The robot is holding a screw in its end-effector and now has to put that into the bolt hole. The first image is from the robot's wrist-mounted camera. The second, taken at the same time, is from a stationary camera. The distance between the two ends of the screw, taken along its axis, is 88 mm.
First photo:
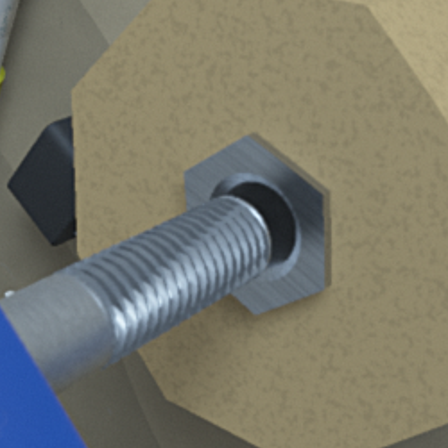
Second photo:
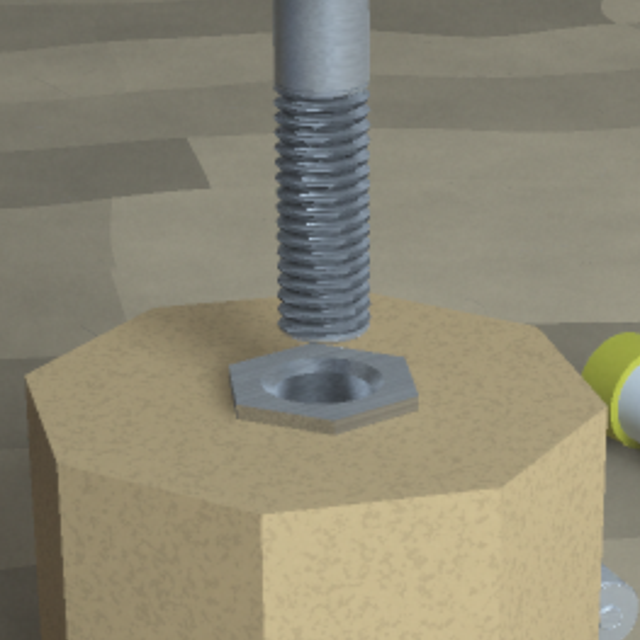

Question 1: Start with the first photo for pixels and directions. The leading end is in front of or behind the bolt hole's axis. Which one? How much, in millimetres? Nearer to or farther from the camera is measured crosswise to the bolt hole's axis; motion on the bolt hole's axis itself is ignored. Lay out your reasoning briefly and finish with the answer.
The first photo: leading end at (235, 237), bolt hole at (252, 227)
The second photo: leading end at (324, 327), bolt hole at (322, 380)
Let g be the gap along the axis, d the offset away from the first photo's camera, and s the offset downward in the first photo
s ≈ 0.1 mm
In the first photo it looks 3.6 mm out along the axis: 0.61 g + 0.79 d = 3.6
In the second photo it looks 8.9 mm out along the axis: 0.93 g + 0.38 d - 0.05 s = 8.9
Solving: g = 11.3 mm, d = -4.1 mm
So: In front, 4.1 mm
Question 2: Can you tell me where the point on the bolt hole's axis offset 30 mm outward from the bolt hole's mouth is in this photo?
(156, 278)
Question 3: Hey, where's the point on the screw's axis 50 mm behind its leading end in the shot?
(39, 342)
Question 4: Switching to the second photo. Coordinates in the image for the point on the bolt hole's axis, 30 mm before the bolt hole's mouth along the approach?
(320, 215)
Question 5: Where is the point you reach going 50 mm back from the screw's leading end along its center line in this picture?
(321, 39)
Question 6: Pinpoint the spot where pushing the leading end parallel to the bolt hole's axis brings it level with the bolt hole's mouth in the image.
(325, 389)
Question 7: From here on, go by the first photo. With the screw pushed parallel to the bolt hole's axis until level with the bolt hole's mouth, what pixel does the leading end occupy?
(268, 220)
